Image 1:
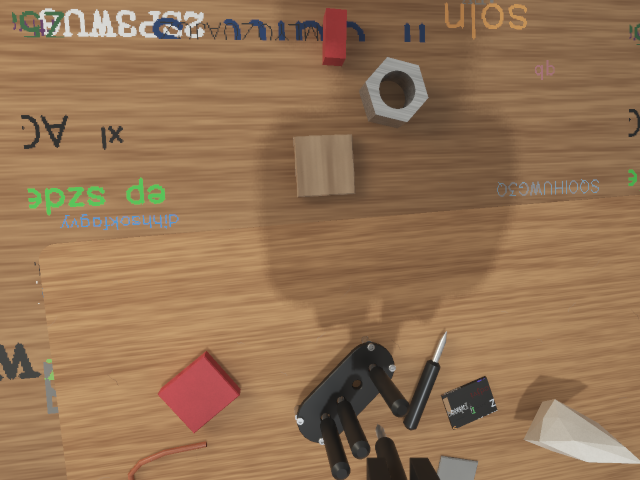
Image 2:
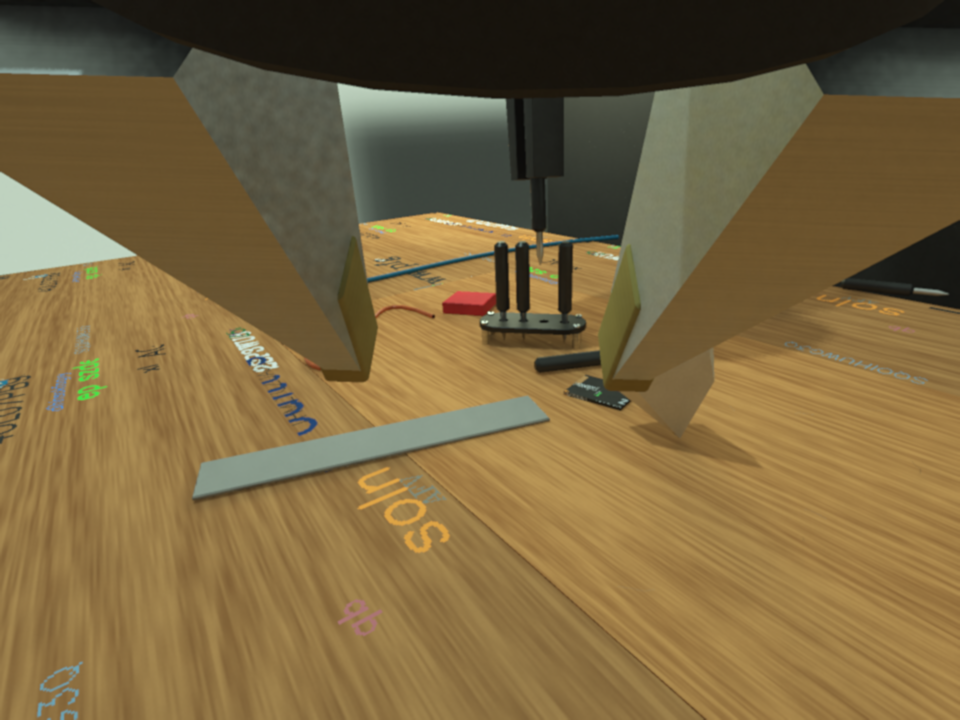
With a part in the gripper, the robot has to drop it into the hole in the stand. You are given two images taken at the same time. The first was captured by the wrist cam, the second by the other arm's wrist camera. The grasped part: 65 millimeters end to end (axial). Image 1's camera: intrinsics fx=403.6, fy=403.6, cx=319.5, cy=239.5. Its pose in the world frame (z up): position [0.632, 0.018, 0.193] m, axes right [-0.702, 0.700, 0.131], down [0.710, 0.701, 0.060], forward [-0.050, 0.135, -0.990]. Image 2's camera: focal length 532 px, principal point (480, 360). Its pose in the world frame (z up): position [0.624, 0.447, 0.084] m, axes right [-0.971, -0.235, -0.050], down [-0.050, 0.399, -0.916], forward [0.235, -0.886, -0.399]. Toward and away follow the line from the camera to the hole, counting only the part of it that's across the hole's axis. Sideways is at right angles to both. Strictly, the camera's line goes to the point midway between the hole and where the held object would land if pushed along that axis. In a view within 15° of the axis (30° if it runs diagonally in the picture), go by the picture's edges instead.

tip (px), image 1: (377, 424)
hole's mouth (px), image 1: (357, 385)
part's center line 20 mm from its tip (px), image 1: (384, 444)
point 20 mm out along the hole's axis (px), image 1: (365, 400)
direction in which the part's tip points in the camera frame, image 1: [0.00, 0.00, 1.00]
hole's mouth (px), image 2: (543, 321)
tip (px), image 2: (540, 265)
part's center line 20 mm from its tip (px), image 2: (539, 231)
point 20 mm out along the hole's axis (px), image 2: (543, 291)
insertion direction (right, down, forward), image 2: [0.05, 0.92, 0.40]
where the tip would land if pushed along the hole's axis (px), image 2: (540, 323)
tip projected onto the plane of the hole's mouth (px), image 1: (360, 391)
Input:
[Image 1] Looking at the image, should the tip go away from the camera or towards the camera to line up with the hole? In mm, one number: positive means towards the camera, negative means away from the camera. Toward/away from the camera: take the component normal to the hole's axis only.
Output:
+4
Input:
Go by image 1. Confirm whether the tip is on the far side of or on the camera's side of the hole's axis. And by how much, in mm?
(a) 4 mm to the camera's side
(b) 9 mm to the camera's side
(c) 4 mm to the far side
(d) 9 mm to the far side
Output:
c
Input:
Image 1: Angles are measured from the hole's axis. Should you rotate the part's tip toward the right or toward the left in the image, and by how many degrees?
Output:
Toward the left, 5°
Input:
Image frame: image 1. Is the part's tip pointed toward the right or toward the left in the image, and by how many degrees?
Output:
Toward the right, 5°
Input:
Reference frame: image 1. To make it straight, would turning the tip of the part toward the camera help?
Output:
Yes
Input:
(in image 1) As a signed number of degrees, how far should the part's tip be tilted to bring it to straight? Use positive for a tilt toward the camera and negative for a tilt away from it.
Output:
+7°
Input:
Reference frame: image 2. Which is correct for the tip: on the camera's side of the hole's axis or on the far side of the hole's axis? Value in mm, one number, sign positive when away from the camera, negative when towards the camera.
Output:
-4
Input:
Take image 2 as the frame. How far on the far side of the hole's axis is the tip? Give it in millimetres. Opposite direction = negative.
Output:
-4
